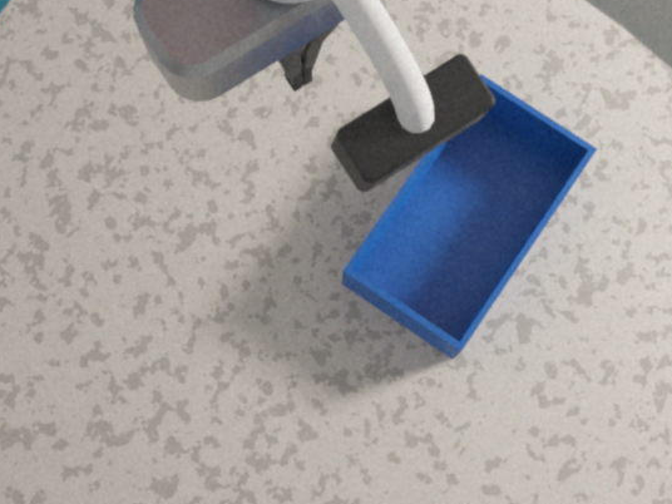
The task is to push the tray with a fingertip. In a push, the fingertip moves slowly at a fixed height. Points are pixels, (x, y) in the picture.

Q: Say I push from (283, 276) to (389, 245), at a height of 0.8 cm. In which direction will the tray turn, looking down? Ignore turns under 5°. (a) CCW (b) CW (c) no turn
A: a
